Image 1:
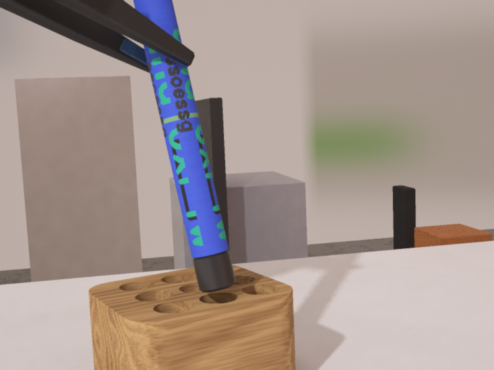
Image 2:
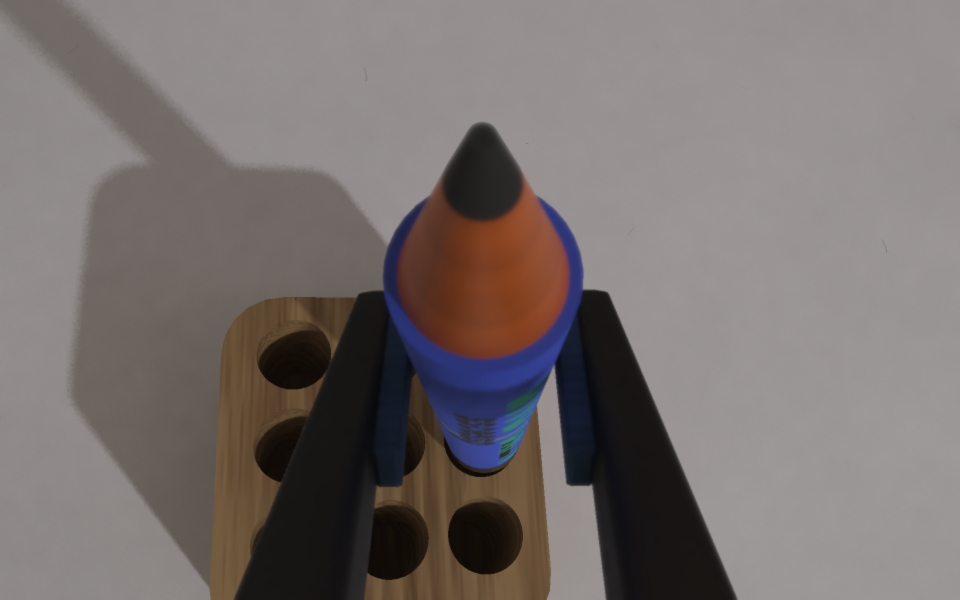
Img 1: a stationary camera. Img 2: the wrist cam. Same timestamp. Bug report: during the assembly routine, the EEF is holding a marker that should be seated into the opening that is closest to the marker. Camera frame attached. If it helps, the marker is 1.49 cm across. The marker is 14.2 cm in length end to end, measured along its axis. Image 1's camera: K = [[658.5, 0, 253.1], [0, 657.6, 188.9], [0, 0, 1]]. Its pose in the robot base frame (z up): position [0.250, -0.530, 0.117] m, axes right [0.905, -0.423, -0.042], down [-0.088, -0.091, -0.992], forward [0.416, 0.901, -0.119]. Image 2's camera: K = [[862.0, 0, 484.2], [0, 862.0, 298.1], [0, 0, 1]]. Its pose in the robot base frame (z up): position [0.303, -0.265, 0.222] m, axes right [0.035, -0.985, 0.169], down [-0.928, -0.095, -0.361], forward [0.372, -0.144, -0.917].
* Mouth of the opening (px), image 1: [218, 298]
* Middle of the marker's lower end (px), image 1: [218, 288]
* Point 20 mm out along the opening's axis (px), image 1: [216, 248]
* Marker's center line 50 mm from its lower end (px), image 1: [190, 164]
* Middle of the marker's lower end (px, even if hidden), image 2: [484, 436]
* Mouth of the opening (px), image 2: [480, 440]
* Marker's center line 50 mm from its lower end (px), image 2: [483, 403]
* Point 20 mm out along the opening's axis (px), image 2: [497, 418]
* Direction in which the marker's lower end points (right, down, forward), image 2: [0.00, 0.26, 0.97]
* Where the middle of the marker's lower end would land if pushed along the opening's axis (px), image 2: [480, 440]
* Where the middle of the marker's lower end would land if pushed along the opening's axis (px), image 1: [218, 298]
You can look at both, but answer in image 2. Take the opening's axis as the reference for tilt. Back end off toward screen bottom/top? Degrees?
Toward screen bottom, 7°
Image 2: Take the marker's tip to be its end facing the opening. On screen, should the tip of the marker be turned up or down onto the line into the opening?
down
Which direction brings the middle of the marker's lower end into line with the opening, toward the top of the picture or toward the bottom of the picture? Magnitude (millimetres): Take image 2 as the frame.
Up, 0.1 mm
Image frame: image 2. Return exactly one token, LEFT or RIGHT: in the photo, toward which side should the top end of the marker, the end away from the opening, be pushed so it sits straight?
RIGHT
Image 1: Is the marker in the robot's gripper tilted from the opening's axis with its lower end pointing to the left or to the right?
Right
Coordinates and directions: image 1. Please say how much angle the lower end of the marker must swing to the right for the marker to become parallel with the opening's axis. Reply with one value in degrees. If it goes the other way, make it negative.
-10
